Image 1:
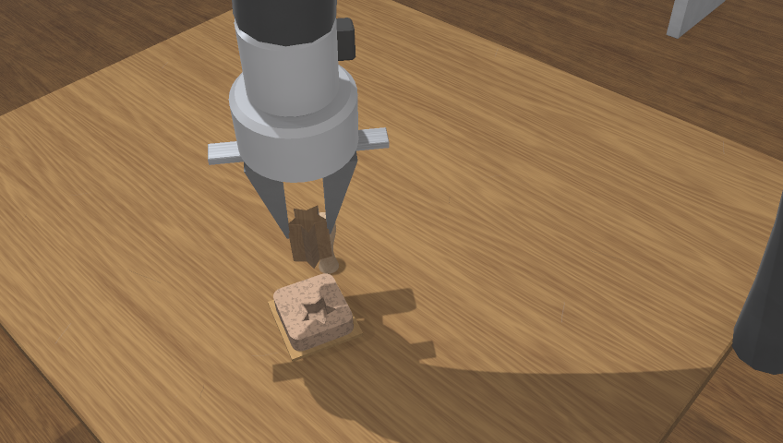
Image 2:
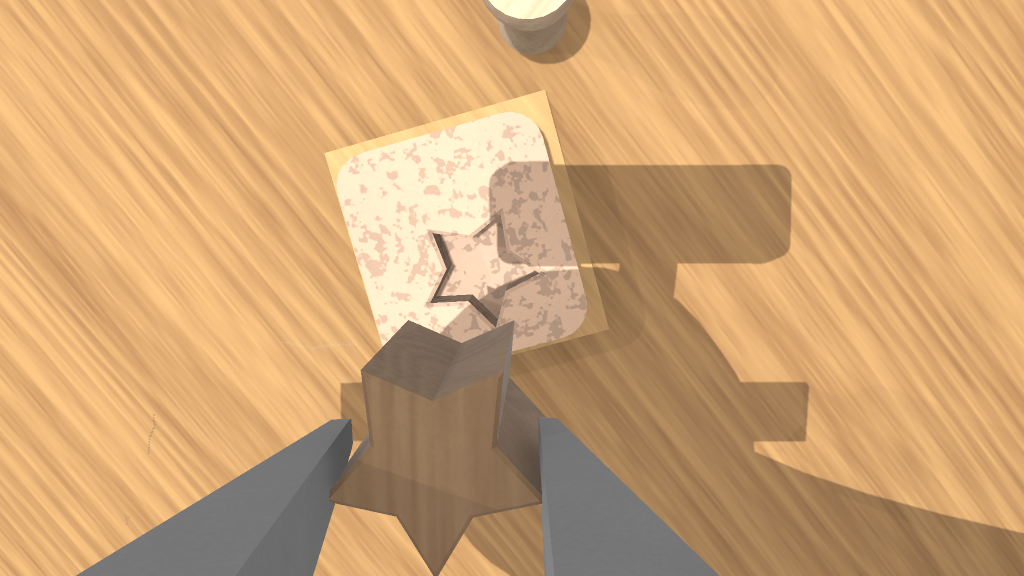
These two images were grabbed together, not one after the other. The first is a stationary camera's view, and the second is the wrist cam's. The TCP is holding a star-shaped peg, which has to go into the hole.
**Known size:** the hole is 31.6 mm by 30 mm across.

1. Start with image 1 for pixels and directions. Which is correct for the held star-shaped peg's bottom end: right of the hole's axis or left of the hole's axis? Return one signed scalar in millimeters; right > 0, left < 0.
3
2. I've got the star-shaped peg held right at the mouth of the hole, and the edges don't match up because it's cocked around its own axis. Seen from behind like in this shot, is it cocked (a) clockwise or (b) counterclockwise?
a
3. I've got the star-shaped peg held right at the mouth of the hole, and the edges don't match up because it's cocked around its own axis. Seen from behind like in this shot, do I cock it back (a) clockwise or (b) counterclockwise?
b
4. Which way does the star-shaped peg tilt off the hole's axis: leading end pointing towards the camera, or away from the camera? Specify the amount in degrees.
0°
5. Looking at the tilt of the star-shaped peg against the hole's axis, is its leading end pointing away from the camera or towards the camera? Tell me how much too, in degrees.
0°
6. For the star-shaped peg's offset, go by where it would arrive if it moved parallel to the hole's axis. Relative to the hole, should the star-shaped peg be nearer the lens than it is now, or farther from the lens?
Farther
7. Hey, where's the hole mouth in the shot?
(317, 310)
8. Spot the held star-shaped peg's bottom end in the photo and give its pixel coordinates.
(312, 254)
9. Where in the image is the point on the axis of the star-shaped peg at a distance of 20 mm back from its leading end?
(309, 237)
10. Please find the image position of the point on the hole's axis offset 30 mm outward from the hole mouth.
(314, 287)
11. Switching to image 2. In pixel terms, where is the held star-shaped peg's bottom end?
(462, 390)
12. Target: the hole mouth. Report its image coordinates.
(479, 270)
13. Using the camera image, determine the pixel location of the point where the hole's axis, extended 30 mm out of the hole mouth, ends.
(469, 284)
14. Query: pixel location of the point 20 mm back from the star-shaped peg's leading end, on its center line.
(450, 422)
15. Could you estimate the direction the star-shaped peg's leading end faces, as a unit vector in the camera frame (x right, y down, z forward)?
[0.04, -0.13, 0.99]
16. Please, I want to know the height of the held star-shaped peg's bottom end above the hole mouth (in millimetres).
83
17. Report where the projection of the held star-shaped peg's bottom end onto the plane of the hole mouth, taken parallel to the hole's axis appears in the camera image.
(491, 315)
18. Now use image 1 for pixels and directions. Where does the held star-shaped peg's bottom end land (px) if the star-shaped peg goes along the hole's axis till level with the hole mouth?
(322, 320)
